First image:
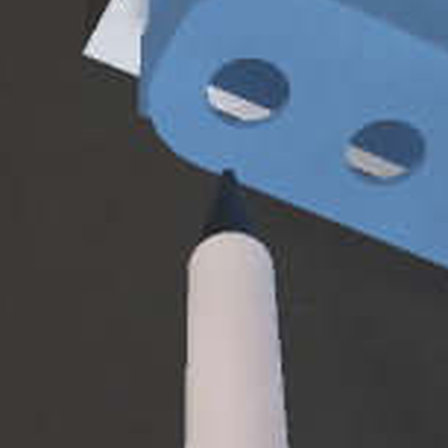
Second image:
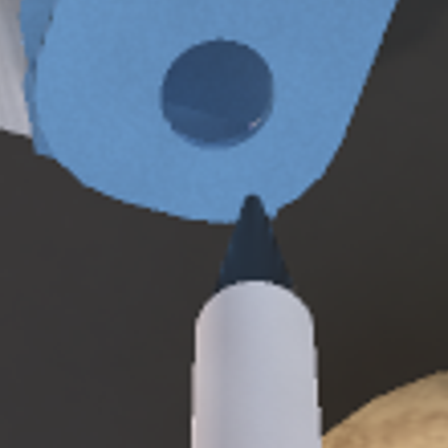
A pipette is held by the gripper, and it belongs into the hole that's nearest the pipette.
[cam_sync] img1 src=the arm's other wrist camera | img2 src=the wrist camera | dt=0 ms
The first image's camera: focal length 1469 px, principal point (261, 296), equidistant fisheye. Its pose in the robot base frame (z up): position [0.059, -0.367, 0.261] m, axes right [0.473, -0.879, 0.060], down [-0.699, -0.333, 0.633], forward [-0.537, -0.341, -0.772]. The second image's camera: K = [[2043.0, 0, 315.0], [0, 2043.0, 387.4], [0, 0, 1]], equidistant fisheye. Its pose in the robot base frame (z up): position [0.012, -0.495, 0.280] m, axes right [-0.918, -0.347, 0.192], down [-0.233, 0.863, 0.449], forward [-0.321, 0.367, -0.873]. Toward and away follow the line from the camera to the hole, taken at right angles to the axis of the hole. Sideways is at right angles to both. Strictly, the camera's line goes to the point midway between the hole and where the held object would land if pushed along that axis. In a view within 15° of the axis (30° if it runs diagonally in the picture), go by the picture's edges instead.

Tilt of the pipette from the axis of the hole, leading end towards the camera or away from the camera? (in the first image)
Away

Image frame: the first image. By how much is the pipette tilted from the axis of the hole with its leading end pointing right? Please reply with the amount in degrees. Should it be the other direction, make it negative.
+1
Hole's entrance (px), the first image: (248, 93)
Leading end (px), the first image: (228, 174)
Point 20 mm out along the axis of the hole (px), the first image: (255, 163)
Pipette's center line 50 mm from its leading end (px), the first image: (233, 355)
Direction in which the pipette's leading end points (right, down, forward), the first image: [-0.03, -0.50, 0.87]
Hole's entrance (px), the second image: (218, 95)
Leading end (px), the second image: (252, 202)
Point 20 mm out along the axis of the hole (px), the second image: (246, 155)
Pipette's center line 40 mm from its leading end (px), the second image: (255, 392)
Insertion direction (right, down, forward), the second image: [-0.19, -0.45, 0.87]
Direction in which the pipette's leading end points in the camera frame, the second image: [-0.03, -0.50, 0.87]
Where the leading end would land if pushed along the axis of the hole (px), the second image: (220, 129)
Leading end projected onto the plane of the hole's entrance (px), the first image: (222, 92)
